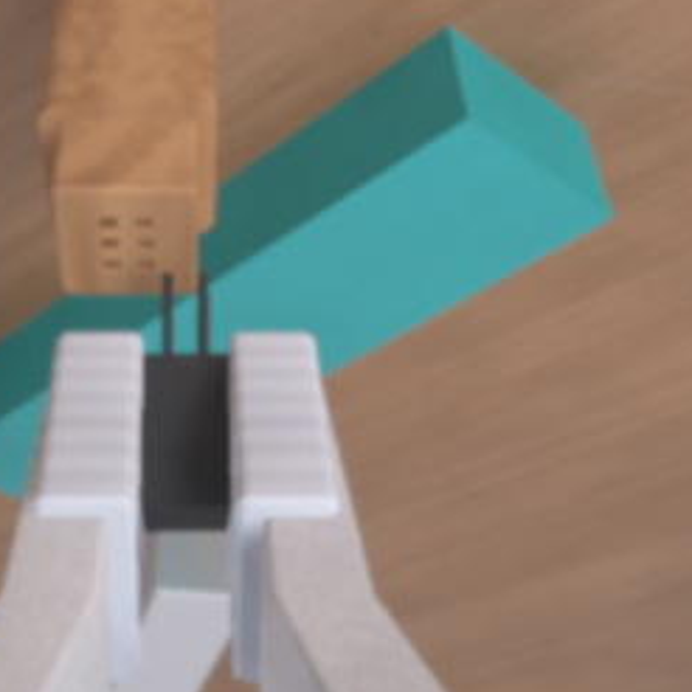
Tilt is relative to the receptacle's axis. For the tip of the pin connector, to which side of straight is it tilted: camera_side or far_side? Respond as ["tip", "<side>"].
["tip", "camera_side"]
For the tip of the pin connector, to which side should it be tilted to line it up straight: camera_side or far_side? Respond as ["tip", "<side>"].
["tip", "far_side"]
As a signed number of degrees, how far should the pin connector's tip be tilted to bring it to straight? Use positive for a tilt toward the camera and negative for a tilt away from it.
-13°
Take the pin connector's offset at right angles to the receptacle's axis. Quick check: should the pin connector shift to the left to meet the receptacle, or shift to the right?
It should shift to the left.
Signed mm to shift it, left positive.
6.0 mm
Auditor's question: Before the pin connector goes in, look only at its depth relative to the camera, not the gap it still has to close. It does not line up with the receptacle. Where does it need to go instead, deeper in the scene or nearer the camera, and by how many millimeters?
Nearer the camera, 1.9 mm
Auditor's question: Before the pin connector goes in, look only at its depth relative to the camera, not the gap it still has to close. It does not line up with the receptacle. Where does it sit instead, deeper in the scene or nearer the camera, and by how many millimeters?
Deeper in the scene, 1.9 mm
